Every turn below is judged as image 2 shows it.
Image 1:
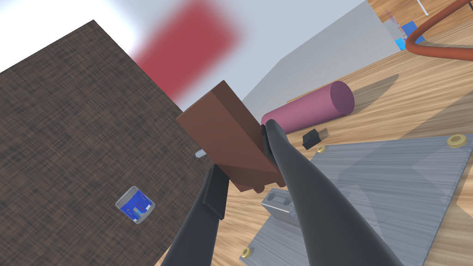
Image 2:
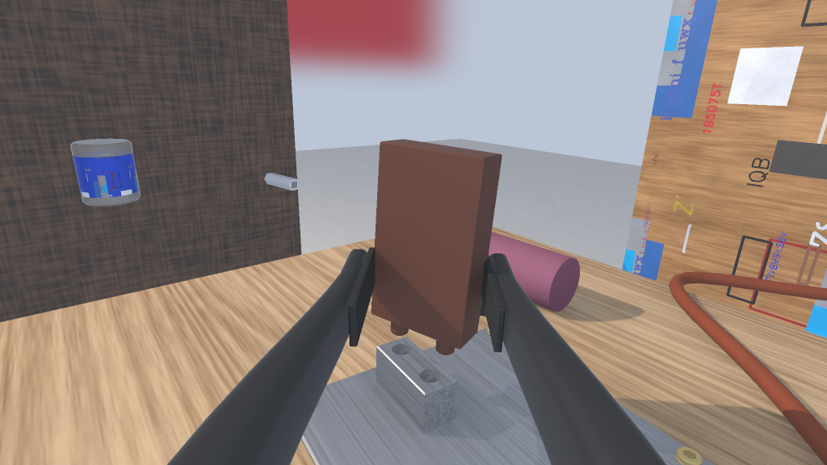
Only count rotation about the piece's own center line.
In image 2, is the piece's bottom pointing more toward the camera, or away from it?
away
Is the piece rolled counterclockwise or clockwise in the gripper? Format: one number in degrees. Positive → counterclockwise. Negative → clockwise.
-30
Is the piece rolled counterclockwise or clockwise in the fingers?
clockwise
